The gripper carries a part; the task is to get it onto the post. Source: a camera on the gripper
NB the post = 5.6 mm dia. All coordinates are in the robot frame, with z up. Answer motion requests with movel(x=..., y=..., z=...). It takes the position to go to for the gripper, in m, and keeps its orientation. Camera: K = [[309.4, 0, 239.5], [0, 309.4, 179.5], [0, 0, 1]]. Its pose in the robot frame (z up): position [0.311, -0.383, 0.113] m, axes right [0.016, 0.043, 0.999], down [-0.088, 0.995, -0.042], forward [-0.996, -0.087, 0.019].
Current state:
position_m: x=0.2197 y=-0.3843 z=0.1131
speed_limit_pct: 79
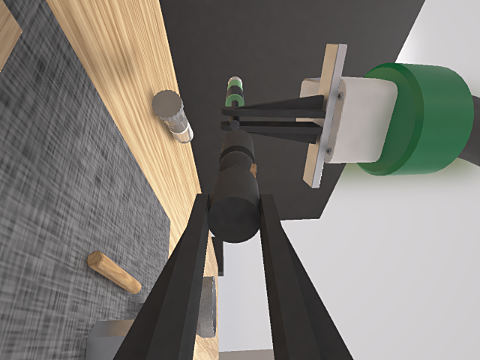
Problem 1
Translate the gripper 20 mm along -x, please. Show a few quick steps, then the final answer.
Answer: Now at x=0.2197 y=-0.3843 z=0.1131
Move by x=-0.0200 y=0.0000 z=0.0000
x: 0.2197 - 0.0200 = 0.1997
y: -0.3843 + 0.0000 = -0.3843
z: 0.1131 + 0.0000 = 0.1131
Answer: movel(x=0.1997, y=-0.3843, z=0.1131)
